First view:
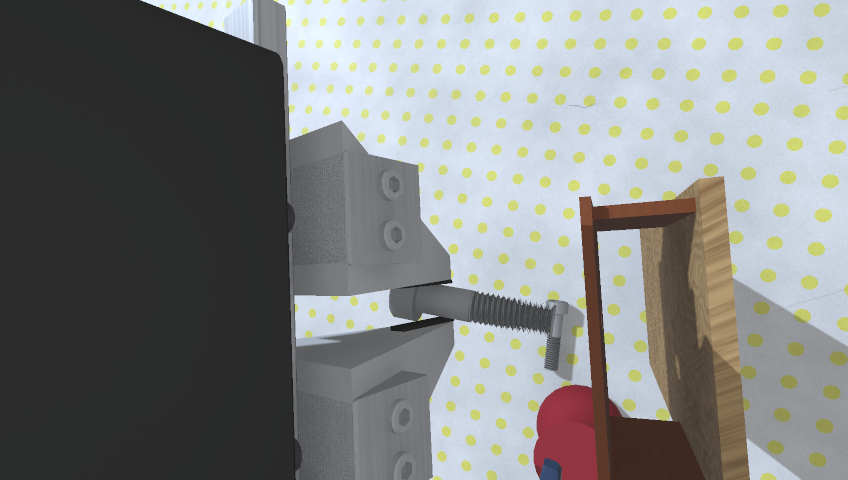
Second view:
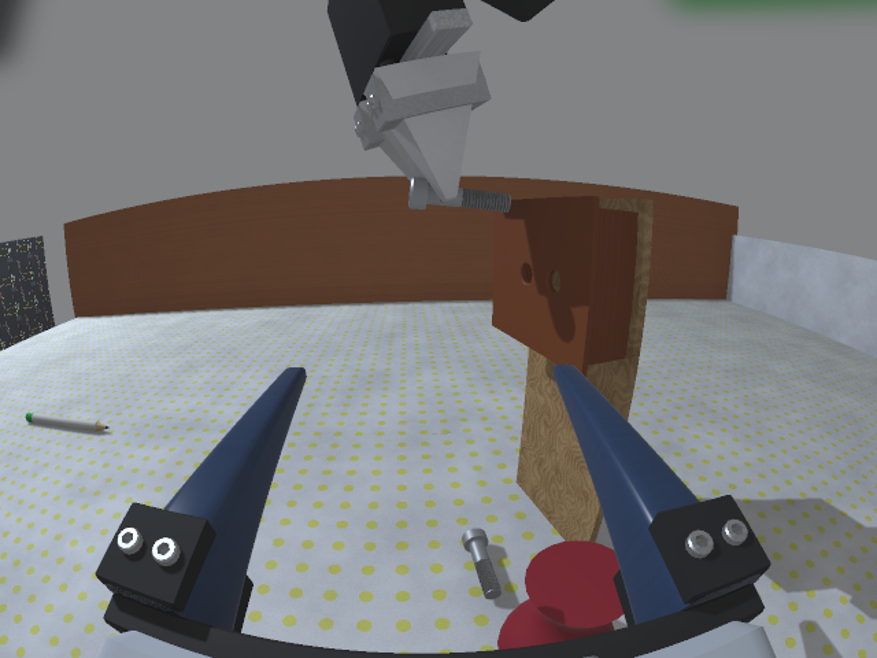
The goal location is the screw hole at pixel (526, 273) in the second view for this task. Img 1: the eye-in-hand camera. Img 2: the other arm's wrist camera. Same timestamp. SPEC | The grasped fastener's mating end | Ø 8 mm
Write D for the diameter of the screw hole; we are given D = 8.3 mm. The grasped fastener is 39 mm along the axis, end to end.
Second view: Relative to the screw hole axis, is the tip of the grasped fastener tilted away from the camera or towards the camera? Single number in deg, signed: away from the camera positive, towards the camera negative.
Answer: -11
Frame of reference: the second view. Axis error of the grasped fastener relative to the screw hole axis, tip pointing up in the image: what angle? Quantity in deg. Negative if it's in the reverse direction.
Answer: -6
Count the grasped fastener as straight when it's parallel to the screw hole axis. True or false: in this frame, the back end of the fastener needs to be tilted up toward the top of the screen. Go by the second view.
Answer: False
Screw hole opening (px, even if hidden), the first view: (592,317)
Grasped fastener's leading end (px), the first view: (554,321)
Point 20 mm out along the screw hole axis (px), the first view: (521,317)
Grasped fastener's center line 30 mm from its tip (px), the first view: (430,298)
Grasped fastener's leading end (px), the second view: (508,203)
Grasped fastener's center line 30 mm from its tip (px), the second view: (433,194)
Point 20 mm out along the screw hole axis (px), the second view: (481,275)
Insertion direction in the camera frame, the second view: [0.95, -0.09, 0.30]
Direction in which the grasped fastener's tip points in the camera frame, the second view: [0.99, 0.06, 0.13]
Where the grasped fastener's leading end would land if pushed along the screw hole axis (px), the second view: (524,204)
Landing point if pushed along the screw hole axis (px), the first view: (587,321)
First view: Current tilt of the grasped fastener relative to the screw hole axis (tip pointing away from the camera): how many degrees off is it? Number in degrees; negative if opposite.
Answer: 7
